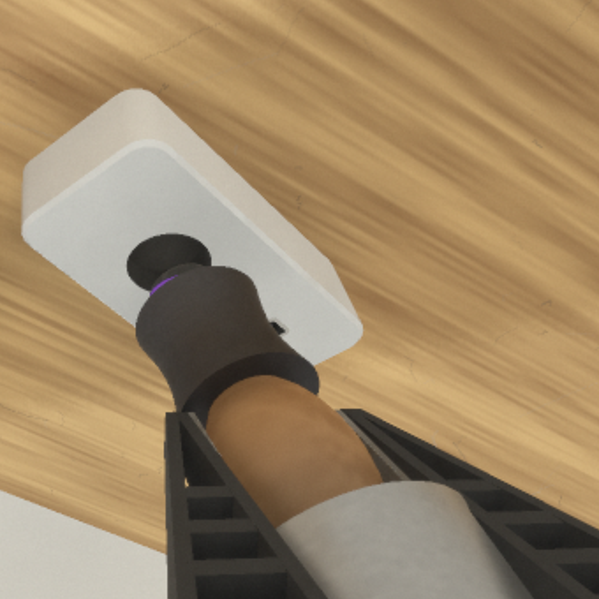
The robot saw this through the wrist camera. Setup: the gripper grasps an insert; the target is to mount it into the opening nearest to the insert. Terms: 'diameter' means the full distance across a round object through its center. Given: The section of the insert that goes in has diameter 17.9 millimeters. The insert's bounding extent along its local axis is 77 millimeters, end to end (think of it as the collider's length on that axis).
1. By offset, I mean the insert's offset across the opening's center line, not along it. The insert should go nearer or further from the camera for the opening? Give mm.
Further, 3.7 mm.
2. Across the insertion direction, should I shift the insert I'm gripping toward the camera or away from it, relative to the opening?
I should shift it away from the camera.
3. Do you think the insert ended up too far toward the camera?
Yes
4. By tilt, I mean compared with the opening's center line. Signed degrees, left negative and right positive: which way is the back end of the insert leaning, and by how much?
+13°
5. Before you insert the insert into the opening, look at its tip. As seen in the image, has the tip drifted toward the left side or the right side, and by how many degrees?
The left side, 13 degrees
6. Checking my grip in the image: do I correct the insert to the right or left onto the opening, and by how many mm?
Left, 1.5 mm
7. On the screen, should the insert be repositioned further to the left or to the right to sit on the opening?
It should be repositioned further to the left.
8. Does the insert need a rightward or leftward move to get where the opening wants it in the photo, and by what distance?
Leftward, 1.5 mm
